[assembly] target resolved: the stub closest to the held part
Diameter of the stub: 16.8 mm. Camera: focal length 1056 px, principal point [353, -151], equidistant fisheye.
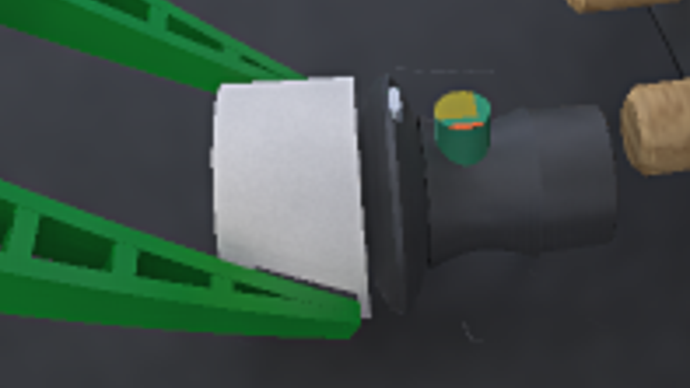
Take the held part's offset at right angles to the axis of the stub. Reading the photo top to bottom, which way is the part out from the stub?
Toward the bottom
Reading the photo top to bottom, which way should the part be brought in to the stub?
Toward the top
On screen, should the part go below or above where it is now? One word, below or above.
above
